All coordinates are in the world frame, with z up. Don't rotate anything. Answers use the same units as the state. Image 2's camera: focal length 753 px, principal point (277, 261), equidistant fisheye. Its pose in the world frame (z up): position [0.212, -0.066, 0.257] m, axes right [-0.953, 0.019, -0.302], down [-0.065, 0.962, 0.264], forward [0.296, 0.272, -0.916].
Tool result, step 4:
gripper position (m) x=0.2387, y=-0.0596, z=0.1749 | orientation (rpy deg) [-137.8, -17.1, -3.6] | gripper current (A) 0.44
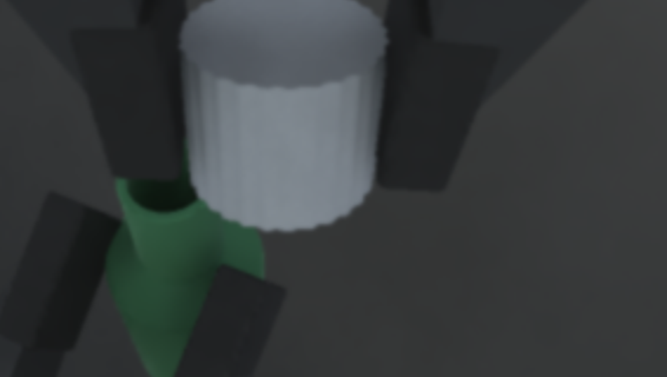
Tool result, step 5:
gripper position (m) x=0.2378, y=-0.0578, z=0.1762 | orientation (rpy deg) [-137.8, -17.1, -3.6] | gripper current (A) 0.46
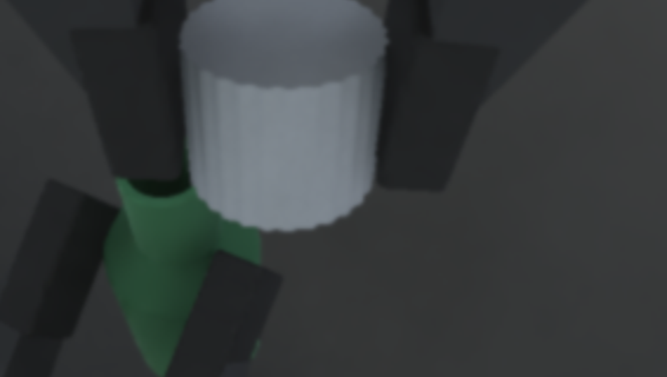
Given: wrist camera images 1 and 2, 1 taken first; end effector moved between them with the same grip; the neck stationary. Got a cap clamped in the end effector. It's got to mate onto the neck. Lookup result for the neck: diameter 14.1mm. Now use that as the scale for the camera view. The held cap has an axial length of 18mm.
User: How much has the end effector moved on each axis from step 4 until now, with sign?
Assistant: x=-0.0009, y=0.0018, z=0.0013
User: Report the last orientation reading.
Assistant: [-137.8, -17.1, -3.6]
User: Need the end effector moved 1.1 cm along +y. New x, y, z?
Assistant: x=0.2378, y=-0.0468, z=0.1762
